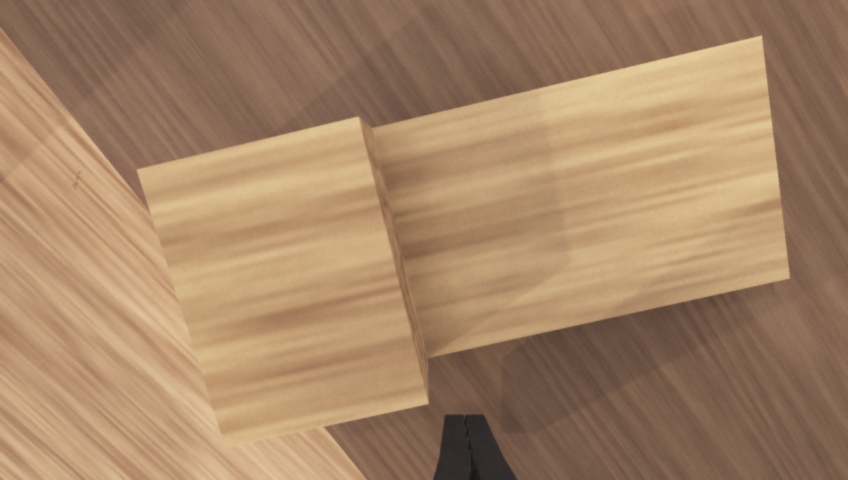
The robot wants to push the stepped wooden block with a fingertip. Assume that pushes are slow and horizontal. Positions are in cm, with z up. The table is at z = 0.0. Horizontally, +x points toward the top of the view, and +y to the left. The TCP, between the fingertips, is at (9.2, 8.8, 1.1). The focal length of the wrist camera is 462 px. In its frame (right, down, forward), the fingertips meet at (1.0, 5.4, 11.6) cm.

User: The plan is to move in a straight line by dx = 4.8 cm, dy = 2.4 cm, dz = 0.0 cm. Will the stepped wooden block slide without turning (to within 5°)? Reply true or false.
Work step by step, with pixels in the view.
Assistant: The push goes from (464, 454) to (365, 267).
In the view, it goes mostly up.
The center of mass is at (445, 235).
The push's line passes left of the center of mass.
Pushing up, left of the center of mass, turns it clockwise.
Answer: false

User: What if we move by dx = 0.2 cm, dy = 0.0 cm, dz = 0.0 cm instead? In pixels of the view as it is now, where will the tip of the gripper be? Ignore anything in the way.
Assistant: (464, 447)

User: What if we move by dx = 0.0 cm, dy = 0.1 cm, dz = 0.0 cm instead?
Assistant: (460, 454)

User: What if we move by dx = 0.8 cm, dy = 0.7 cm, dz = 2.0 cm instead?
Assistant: (439, 479)
